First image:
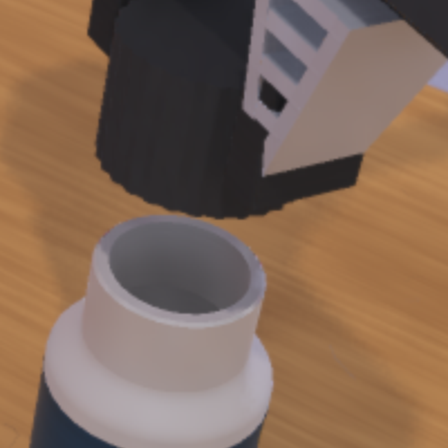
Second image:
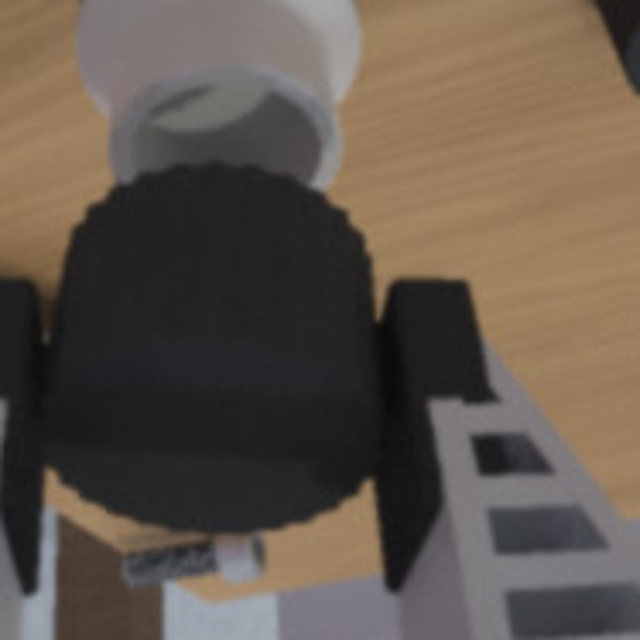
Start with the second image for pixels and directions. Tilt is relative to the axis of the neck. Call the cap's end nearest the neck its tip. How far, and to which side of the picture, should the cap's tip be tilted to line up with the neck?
4° to the left

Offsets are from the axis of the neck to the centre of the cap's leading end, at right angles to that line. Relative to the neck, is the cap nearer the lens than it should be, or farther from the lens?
Nearer

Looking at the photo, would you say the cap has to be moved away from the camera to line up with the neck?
Yes

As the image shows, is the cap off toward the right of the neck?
No

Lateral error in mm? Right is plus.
-1.7 mm

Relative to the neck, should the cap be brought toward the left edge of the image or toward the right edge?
It should be brought toward the right edge.

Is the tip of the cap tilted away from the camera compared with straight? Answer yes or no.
yes

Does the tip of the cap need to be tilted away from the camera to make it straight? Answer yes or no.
no
